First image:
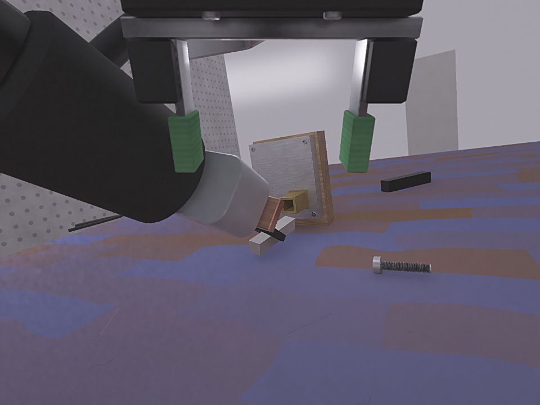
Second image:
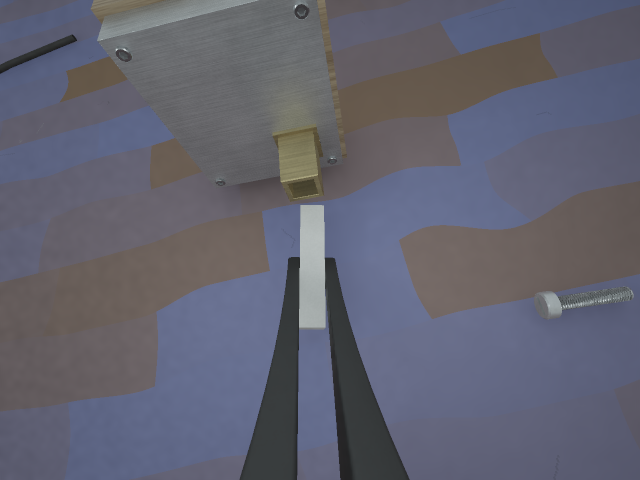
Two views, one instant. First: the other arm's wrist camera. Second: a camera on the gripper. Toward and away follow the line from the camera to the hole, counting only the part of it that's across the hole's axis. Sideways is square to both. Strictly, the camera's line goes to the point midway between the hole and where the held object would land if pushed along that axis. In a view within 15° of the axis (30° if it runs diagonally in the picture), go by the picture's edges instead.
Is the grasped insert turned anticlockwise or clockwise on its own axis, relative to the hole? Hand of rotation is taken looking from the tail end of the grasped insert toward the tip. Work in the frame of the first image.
clockwise
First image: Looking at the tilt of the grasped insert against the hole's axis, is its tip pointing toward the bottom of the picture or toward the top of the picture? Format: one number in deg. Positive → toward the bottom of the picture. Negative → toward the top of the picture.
-2
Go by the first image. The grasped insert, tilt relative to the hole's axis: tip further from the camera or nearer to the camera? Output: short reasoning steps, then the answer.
Tip at (290, 222)
50 mm back along its center line: (259, 244)
If it were straight, that would be at (264, 239)
The difference has a component of 6.7 px further from the camera
At about 0.92 px/mm, that's 6.7 / 0.92 = 7.3 mm
Its tail end leans asin(7.3 / 50) = 8° that way, so its tip points nearer to the camera
So: nearer
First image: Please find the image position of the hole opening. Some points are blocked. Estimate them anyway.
(288, 205)
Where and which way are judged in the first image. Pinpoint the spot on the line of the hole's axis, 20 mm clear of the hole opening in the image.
(278, 211)
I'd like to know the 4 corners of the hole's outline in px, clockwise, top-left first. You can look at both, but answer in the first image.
(281, 200), (292, 199), (294, 211), (283, 211)
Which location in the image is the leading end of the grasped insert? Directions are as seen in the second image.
(311, 210)
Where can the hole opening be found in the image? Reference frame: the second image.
(303, 189)
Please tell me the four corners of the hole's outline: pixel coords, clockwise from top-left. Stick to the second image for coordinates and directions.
(287, 184), (313, 179), (318, 194), (294, 198)
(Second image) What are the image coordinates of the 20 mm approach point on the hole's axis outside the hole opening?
(307, 227)
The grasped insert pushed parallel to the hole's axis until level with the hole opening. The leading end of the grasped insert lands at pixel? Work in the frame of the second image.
(311, 207)
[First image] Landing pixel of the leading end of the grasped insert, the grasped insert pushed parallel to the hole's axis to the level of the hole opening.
(290, 221)
